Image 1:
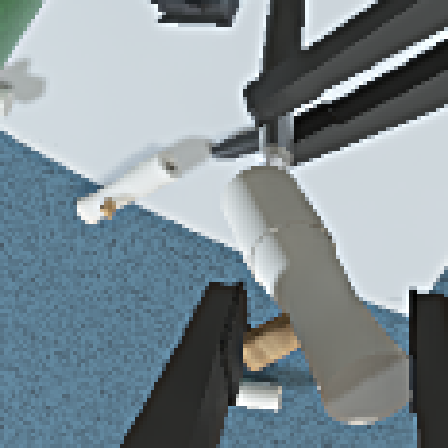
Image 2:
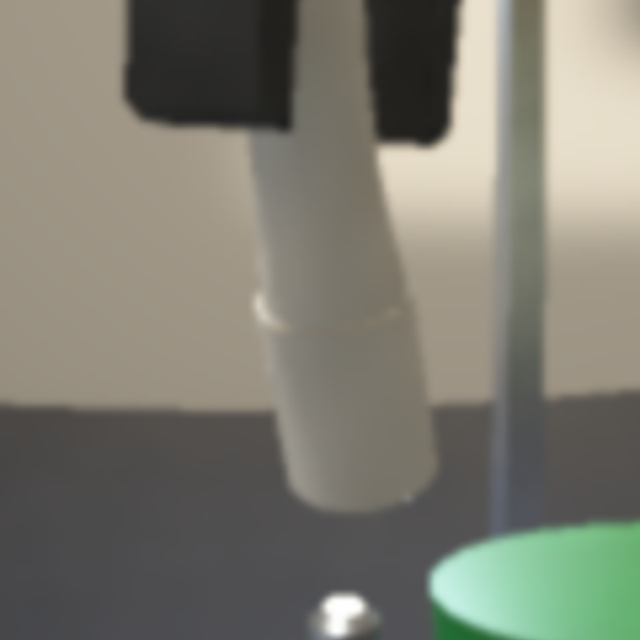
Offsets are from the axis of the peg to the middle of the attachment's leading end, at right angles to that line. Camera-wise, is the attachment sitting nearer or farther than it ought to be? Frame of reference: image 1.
nearer

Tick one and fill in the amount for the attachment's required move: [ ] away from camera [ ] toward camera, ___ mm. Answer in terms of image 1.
Away from camera, 1.3 mm

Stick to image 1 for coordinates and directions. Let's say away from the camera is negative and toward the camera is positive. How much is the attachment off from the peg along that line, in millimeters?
+1.3 mm

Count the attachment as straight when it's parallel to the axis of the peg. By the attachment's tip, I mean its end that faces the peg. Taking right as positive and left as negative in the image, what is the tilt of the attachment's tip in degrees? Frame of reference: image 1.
-17°

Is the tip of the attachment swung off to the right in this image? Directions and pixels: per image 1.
No.

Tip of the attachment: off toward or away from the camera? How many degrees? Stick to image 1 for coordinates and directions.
Away, 4°

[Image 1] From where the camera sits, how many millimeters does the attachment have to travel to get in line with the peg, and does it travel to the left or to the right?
1.9 mm, to the right

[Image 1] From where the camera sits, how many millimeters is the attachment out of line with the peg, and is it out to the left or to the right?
1.9 mm, to the left

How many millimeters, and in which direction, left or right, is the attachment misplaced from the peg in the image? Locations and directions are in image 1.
1.9 mm, left
